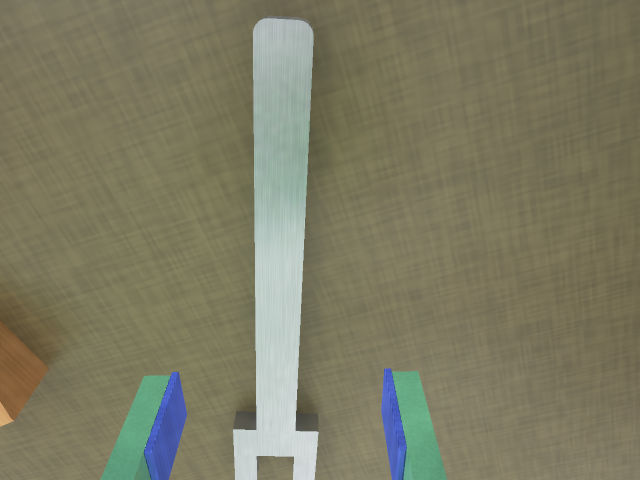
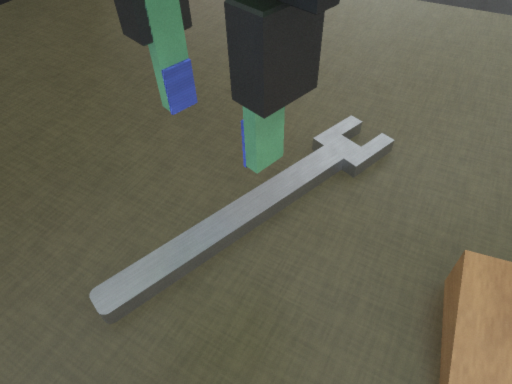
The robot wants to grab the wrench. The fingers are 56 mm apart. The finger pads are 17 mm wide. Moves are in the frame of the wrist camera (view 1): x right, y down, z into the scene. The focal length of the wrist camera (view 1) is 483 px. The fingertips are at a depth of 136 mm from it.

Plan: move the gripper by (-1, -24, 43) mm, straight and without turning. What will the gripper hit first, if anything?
Nothing

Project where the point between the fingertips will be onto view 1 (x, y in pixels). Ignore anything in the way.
(290, 291)

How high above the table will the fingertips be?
24 mm

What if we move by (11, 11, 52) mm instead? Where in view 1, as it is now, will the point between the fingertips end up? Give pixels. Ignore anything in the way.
(321, 377)

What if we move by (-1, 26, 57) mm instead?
(291, 411)
